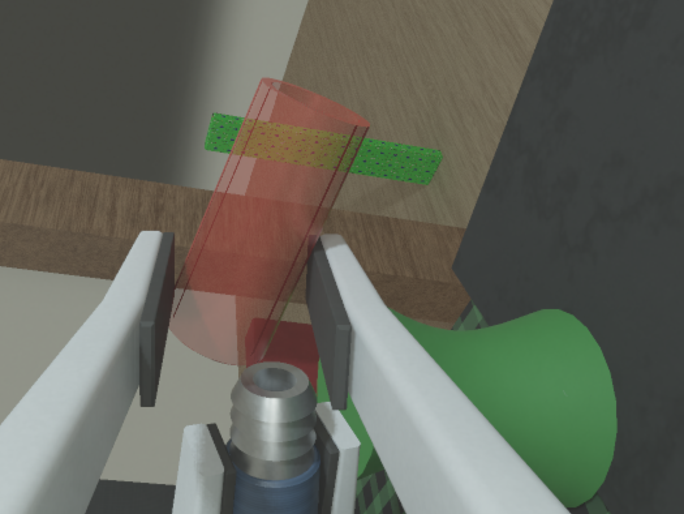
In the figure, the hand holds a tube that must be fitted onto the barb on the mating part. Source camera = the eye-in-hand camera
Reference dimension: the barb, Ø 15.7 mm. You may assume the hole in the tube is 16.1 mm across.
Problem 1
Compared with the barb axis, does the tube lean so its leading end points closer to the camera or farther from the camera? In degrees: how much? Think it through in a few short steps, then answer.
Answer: If it were straight, the tube would be seen about 63° from end-on
It's seen about 62° from end-on
Its back end leans 63 - 62 = 1° closer to the camera, so its leading end points farther from the camera
Answer: Farther, 1°

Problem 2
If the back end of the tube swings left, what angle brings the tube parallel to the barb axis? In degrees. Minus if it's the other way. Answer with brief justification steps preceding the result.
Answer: Leading end at (214,331)
30 mm back along its center line: (278,185)
If it were straight, that would be at (217,171)
The difference has a component of 61.7 px right
At about 5.79 px/mm, that's 61.7 / 5.79 = 10.7 mm
Its back end leans asin(10.7 / 30) = 21° that way, so its leading end points left
Answer: 21

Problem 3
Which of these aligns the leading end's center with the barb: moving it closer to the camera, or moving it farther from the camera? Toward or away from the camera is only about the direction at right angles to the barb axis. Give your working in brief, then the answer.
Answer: Leading end at (214,331), barb at (274,379)
Gap along the axis ≈ 7.5 mm
Pushed straight on, it lands at (213,369)
Its miss has a component of 8.1 px farther from the camera
Scale that way ≈ 2.95 px/mm
Offset = 8.1 / 2.95 = 2.7 mm
Answer: Closer

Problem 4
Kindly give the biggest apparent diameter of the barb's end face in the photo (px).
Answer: 68 px

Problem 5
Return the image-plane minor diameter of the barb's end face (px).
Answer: 37 px

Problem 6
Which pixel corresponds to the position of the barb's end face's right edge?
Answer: (308,380)

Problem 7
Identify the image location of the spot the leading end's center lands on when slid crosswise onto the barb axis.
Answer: (276,340)
